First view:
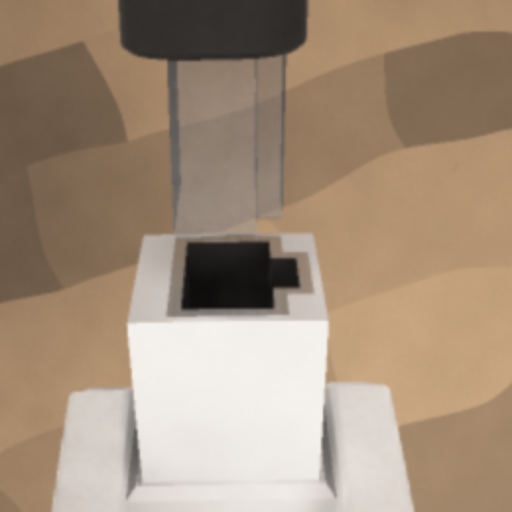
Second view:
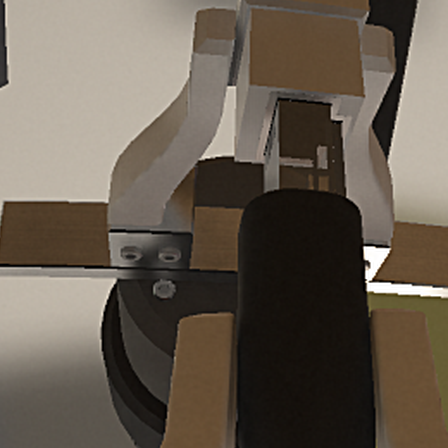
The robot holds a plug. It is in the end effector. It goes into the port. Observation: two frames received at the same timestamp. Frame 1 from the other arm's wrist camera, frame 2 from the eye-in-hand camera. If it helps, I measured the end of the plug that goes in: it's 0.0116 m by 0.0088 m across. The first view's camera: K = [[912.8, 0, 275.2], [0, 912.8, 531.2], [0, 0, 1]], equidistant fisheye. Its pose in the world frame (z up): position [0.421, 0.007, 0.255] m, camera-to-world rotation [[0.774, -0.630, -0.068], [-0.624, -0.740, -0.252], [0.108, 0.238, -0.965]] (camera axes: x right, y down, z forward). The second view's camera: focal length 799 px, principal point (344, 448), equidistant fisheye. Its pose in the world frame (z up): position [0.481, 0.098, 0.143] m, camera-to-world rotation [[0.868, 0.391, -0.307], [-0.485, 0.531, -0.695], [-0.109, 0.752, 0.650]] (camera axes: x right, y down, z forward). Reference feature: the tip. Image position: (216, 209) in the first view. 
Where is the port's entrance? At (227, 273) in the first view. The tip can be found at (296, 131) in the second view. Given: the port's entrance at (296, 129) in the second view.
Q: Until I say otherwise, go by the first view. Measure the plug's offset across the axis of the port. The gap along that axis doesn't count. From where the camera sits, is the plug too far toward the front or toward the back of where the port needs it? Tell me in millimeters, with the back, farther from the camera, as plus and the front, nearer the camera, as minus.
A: +4 mm
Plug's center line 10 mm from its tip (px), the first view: (214, 98)
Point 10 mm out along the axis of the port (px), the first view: (226, 162)
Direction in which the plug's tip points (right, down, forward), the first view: [-0.02, 0.72, 0.69]
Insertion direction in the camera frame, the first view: [-0.02, 0.72, 0.69]
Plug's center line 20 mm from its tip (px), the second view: (299, 258)
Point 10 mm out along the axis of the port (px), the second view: (298, 186)
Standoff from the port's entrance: 0.004 m
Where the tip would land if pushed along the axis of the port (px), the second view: (295, 108)
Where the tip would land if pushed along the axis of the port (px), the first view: (217, 251)

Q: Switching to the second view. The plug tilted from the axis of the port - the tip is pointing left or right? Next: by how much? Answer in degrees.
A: 0 degrees
